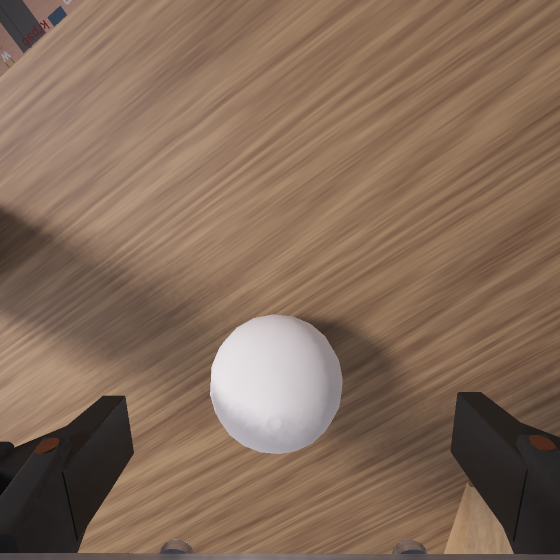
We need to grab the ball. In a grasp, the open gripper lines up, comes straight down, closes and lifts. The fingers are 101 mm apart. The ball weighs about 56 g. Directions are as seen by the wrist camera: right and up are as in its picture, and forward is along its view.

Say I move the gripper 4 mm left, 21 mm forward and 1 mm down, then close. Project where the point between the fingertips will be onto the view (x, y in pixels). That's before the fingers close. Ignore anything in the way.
(278, 400)

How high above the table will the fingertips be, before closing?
46 mm

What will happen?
It slips out of the fingers as they lift.
